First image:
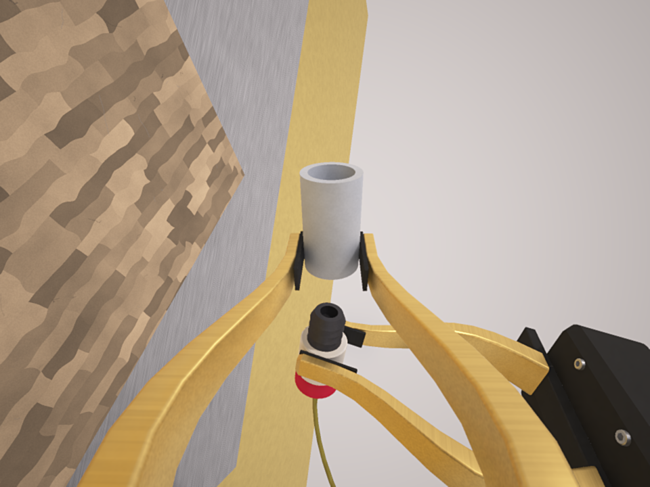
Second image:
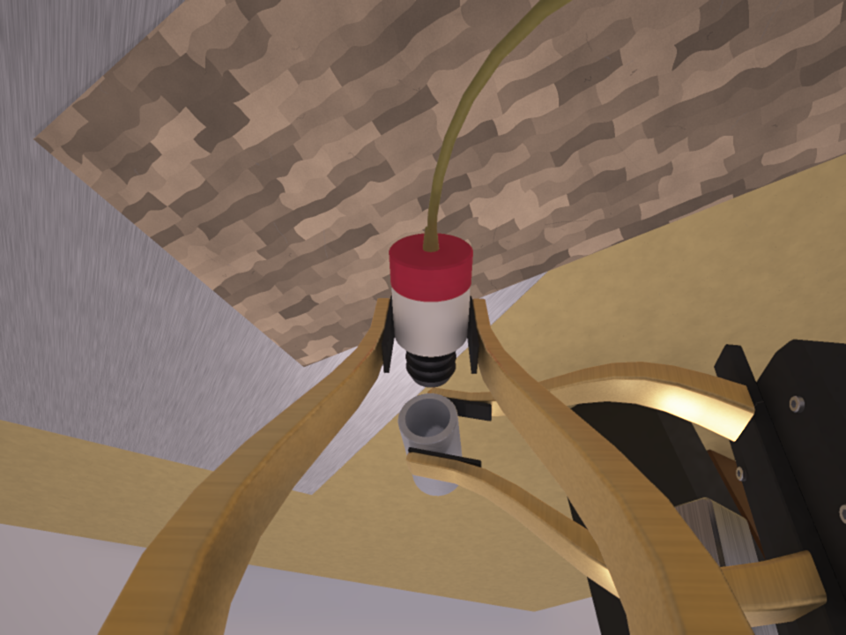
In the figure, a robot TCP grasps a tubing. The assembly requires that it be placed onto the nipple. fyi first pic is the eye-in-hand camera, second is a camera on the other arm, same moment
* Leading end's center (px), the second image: x=427, y=417
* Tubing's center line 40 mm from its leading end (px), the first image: x=331, y=172
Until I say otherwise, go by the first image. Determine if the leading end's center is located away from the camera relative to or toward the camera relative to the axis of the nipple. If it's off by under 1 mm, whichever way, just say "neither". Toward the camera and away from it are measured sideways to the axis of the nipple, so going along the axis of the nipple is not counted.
Away
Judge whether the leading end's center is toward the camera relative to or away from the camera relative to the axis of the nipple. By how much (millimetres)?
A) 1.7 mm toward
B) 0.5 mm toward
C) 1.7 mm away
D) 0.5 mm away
C
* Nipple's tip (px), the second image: x=430, y=374
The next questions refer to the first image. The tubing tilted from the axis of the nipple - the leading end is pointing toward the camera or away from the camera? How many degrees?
Away, 5 degrees
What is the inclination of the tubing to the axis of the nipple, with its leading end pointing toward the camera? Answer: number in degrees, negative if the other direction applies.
-5
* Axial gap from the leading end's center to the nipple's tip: 24.3 mm
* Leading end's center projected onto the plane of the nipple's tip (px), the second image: x=427, y=368
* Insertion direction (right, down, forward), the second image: [-0.01, -0.83, -0.56]
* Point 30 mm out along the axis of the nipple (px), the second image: x=430, y=433
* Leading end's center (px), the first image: x=331, y=263
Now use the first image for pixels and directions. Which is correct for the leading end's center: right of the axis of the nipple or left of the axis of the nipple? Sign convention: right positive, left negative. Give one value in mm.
-2.7
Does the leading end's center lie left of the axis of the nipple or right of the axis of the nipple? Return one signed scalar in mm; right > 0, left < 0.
-2.7
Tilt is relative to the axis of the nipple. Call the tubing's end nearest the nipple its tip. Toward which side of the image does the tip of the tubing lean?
Right
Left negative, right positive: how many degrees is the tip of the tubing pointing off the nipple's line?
8°
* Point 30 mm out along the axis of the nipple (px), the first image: x=339, y=255
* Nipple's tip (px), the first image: x=329, y=311
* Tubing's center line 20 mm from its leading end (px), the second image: x=433, y=445
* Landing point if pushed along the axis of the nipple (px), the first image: x=323, y=308
